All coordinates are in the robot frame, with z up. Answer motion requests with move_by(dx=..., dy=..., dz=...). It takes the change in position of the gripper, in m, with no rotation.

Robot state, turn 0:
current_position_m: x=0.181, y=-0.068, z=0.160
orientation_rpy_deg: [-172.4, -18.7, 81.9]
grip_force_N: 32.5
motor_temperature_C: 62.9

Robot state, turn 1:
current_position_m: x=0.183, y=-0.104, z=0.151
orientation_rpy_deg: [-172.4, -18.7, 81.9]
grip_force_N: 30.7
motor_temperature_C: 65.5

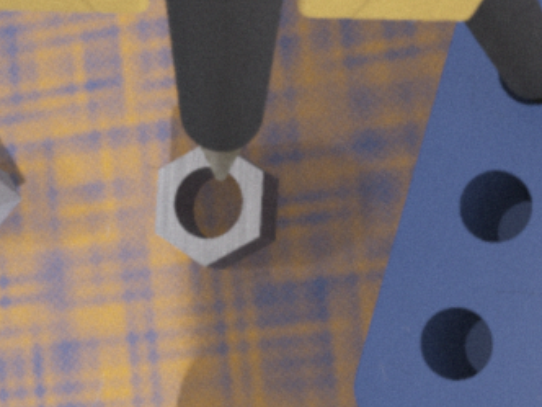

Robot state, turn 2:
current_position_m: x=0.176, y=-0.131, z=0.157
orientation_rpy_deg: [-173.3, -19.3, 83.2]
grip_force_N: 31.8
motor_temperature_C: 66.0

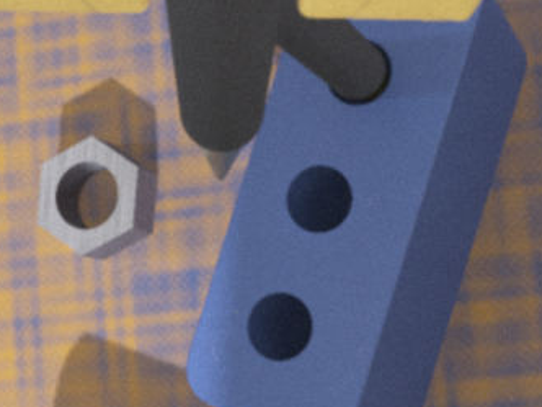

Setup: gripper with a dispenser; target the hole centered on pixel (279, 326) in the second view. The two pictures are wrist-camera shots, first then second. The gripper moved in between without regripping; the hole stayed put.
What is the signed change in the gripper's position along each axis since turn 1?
x=-0.007, y=-0.027, z=0.006
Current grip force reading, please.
31.8 N
